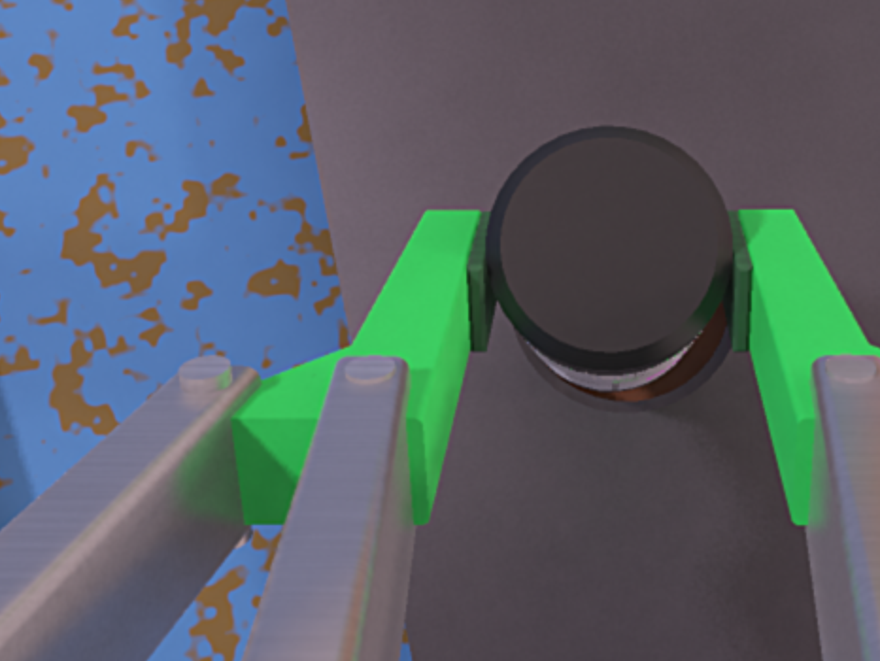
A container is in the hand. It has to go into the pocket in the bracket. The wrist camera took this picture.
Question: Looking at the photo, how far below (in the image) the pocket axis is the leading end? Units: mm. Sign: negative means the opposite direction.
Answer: +2.8

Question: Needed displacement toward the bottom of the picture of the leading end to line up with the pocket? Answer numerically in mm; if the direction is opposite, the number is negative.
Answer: -2.8

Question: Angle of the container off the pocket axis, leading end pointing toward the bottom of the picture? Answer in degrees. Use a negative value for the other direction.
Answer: 0

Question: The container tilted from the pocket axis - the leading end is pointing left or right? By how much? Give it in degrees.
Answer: 0 degrees
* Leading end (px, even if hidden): (610,304)
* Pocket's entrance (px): (625,293)
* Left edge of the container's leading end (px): (536,305)
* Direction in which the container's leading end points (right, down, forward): [0.02, 0.21, 0.98]
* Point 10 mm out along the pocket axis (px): (626,286)
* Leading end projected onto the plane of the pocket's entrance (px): (610,309)
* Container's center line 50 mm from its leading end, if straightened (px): (610,260)
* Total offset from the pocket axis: 3.9 mm
